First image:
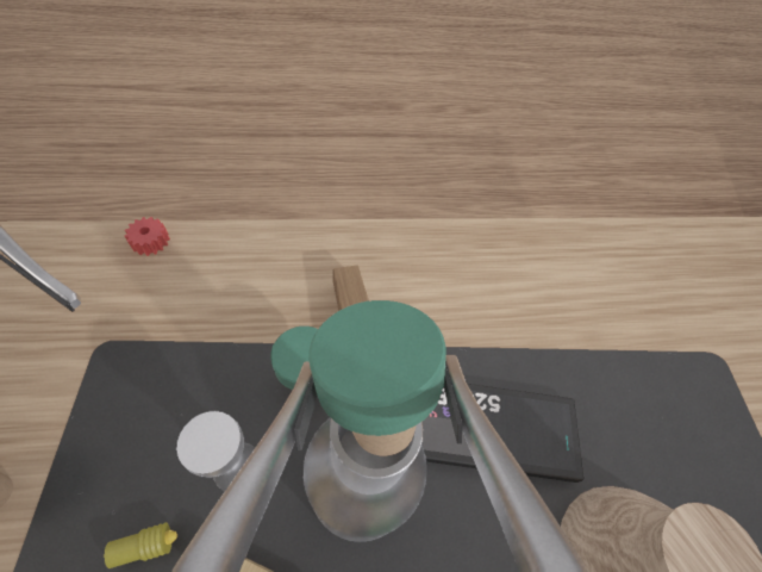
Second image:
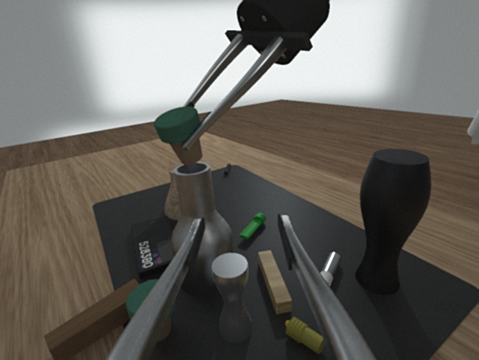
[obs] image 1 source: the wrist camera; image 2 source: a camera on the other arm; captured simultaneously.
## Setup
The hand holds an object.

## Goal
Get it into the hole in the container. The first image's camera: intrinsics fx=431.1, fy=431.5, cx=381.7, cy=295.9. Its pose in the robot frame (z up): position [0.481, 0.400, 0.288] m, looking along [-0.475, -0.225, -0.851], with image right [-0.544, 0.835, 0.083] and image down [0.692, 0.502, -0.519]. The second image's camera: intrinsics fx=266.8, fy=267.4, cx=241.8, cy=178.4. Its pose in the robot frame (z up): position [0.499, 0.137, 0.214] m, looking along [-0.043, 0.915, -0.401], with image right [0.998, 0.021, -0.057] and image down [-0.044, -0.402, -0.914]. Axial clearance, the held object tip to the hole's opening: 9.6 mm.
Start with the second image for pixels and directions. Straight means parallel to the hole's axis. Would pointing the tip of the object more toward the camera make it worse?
No
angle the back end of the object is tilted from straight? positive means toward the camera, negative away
+12°
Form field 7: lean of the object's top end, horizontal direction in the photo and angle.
Left, 12°
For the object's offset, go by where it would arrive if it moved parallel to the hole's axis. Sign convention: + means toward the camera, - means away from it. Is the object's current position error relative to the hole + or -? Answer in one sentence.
The error is -.
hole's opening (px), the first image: (376, 428)
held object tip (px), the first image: (384, 426)
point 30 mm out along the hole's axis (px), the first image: (383, 404)
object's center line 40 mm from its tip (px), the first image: (378, 358)
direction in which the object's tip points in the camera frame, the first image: [0.05, 0.73, 0.69]
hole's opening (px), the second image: (192, 168)
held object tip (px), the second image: (191, 158)
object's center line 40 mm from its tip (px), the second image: (177, 122)
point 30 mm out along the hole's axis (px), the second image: (187, 139)
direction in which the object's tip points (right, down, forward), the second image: [0.21, 0.77, 0.61]
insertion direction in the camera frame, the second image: [0.06, 0.91, 0.40]
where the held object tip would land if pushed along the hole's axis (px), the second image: (193, 167)
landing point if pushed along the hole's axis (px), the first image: (382, 433)
